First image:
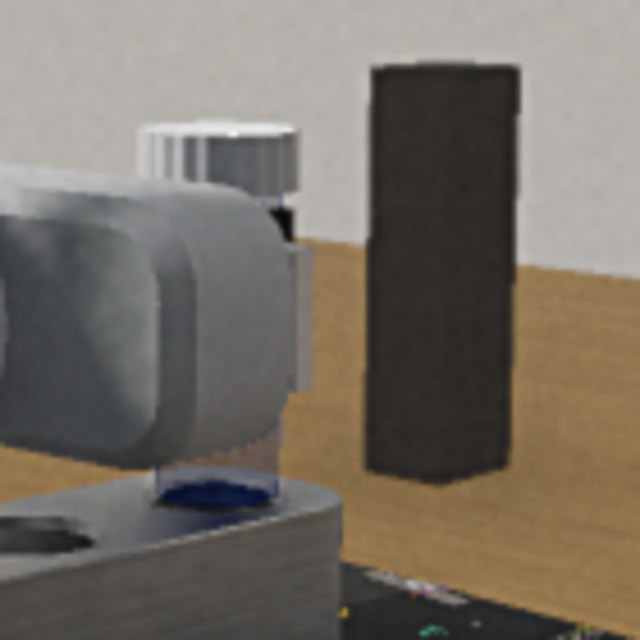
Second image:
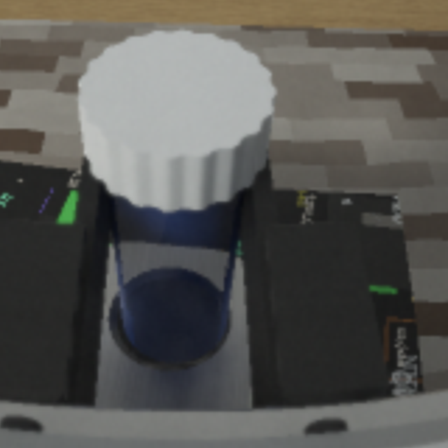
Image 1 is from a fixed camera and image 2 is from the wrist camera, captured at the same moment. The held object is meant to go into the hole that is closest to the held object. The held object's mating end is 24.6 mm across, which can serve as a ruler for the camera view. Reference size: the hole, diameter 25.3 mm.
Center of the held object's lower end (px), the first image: [217, 496]
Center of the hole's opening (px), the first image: [214, 495]
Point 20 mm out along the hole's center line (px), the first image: [215, 395]
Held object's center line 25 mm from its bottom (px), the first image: [218, 371]
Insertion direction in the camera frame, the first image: [-0.01, 0.99, 0.17]
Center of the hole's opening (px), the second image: [169, 316]
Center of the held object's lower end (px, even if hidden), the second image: [174, 319]
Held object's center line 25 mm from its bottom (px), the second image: [175, 261]
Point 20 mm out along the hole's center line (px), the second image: [169, 272]
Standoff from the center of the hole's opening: 0.2 mm
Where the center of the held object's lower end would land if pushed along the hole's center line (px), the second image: [174, 319]
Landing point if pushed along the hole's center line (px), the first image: [217, 496]
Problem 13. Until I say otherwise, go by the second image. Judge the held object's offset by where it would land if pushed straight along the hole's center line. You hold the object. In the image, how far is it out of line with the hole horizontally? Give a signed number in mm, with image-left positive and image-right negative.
-1.2 mm
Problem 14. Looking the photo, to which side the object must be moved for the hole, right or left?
Left
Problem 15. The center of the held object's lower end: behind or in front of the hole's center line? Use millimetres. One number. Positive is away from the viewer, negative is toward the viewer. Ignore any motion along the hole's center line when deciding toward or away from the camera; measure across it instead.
-0.7
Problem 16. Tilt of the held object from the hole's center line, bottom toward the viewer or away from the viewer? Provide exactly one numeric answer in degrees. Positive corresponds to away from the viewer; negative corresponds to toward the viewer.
0
